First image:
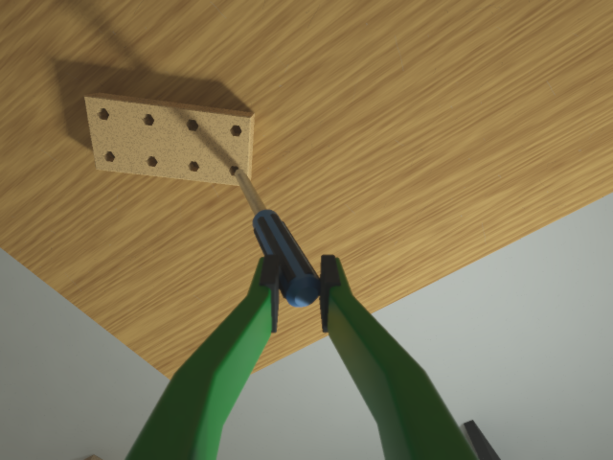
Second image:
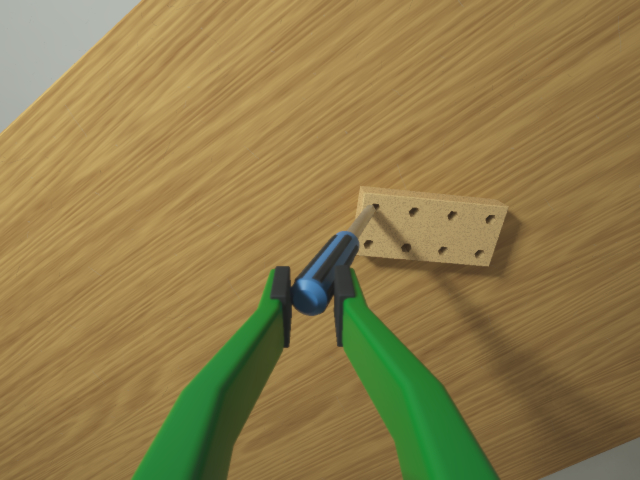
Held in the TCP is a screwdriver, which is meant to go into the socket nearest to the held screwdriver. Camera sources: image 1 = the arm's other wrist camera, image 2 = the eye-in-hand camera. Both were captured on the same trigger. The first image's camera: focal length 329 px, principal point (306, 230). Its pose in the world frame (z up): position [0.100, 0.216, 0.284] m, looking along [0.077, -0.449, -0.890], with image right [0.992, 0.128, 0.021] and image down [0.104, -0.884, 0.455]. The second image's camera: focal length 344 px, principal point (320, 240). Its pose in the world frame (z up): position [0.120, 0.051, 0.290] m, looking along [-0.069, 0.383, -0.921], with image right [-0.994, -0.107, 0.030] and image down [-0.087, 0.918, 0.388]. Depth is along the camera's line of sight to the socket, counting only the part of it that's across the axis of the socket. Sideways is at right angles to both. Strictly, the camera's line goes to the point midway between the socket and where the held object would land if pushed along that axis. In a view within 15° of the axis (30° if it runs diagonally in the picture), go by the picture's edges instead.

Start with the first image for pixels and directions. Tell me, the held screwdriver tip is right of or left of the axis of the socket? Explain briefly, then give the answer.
Tip at (239, 173), socket at (234, 171)
Gap along the axis ≈ 4.4 mm
Pushed straight in, it lands at (240, 172)
Its miss has a component of 5.7 px right
Scale that way ≈ 1.27 px/mm
Offset = 5.7 / 1.27 = 4.5 mm
Answer: right
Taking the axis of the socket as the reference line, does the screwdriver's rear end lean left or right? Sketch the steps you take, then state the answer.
Tip at (239, 173)
50 mm back along its center line: (253, 198)
If it were straight, that would be at (227, 196)
The difference has a component of 23.5 px right
At about 1.52 px/mm, that's 23.5 / 1.52 = 15.5 mm
Its rear end leans asin(15.5 / 50) = 18° that way, so its tip points left
Answer: right
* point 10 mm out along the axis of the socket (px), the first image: (232, 174)
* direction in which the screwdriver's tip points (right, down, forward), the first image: [-0.35, -0.48, 0.81]
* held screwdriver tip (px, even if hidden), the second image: (370, 209)
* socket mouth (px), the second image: (375, 208)
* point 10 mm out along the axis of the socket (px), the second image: (377, 212)
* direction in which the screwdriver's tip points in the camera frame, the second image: [0.30, -0.32, 0.90]
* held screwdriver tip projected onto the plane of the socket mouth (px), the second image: (369, 207)
